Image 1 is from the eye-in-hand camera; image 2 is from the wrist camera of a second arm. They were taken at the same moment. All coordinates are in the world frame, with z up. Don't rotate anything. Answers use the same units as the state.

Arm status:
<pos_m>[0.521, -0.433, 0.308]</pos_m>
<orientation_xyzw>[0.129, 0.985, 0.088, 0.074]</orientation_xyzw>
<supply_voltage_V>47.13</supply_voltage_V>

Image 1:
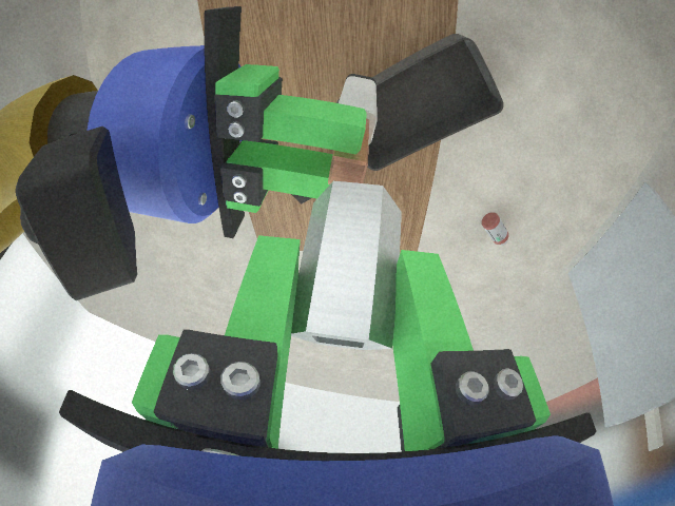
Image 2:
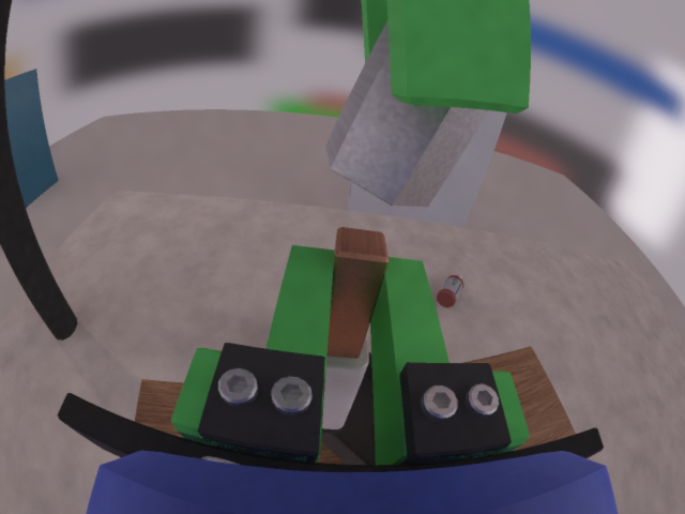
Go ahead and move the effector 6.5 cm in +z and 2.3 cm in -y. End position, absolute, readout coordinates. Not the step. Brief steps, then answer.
Now at [0.521, -0.433, 0.308]
Move by [0.000, -0.023, 0.065]
x: 0.521 + 0.000 = 0.521
y: -0.433 - 0.023 = -0.456
z: 0.308 + 0.065 = 0.373
So: [0.521, -0.456, 0.373]
